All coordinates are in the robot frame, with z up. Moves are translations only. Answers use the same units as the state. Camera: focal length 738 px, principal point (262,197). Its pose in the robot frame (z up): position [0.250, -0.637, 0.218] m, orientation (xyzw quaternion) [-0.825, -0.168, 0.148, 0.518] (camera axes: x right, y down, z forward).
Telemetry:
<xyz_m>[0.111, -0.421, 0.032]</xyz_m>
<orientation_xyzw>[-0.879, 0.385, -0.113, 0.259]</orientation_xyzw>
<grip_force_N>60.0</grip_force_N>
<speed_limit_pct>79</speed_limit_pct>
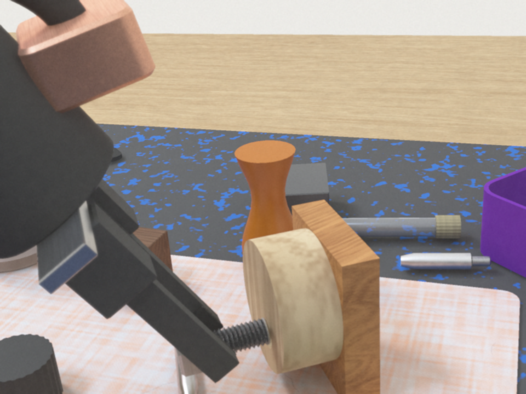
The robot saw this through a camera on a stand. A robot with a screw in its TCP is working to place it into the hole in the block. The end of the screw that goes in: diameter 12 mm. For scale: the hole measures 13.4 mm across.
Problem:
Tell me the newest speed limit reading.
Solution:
79%
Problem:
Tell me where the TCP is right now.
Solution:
[0.111, -0.421, 0.032]
